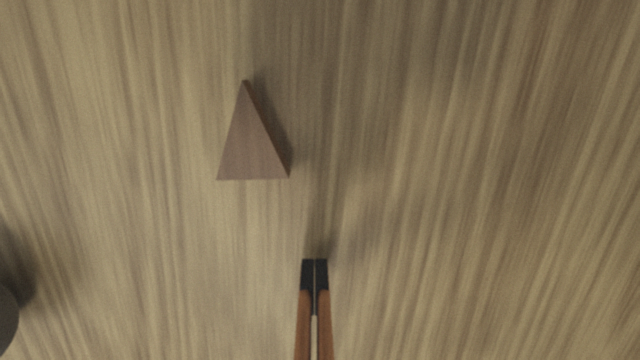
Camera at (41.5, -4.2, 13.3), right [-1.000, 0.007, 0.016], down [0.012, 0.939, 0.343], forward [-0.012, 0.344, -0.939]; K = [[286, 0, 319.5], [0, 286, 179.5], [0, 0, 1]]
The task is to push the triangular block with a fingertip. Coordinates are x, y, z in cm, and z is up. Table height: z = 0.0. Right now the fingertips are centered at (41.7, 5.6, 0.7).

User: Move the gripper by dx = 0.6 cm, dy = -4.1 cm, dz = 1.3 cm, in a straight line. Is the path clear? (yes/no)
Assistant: yes
